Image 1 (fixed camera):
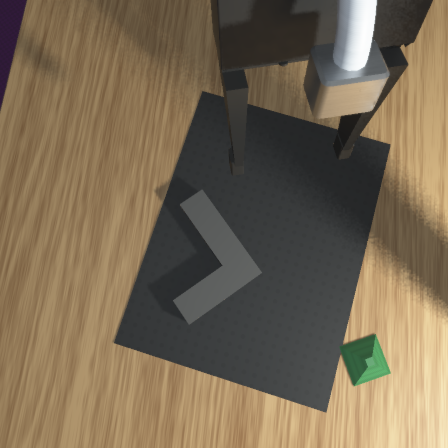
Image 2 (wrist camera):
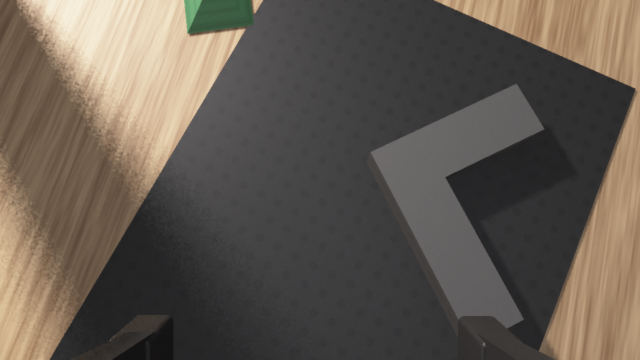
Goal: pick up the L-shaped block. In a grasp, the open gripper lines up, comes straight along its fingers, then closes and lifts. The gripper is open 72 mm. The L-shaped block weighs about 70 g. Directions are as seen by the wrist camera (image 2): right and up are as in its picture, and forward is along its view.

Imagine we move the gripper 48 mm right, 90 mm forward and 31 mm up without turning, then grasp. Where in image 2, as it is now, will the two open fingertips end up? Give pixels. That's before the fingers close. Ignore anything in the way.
[343, 201] and [499, 202]

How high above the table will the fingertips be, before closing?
27 mm

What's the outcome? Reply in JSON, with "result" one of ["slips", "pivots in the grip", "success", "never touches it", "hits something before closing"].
{"result": "never touches it"}

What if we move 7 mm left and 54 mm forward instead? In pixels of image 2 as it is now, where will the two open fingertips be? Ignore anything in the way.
[203, 288] and [394, 289]

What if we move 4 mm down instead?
[174, 356] and [457, 357]

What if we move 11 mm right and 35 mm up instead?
[217, 203] and [500, 205]
